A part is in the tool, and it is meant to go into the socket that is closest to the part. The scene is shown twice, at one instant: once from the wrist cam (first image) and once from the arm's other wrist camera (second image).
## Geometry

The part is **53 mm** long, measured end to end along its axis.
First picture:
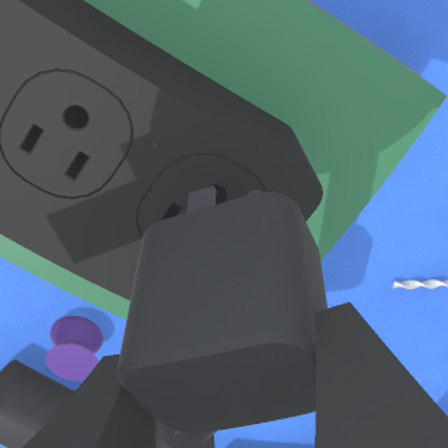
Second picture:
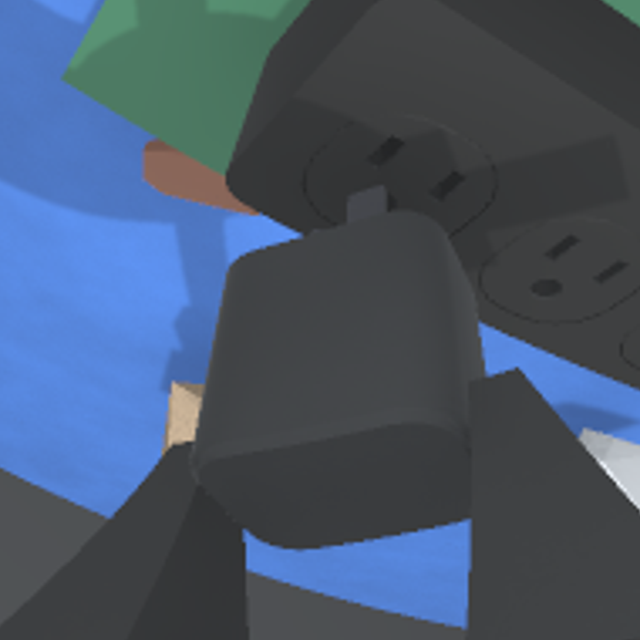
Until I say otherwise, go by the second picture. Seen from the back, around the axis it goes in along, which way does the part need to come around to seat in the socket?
Counterclockwise

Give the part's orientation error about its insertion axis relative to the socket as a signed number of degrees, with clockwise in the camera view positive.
33°

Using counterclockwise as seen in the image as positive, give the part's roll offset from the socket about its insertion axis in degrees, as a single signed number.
-33

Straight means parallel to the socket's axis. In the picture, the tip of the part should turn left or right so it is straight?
right

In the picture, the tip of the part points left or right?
left

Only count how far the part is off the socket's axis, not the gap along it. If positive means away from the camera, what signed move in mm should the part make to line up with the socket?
-6.2 mm

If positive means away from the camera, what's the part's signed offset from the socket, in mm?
+6.2 mm

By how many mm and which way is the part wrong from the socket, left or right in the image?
6.5 mm left

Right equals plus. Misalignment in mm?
-6.5 mm

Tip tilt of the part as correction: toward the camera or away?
As correction, the tip should be tilted 10° toward the camera.
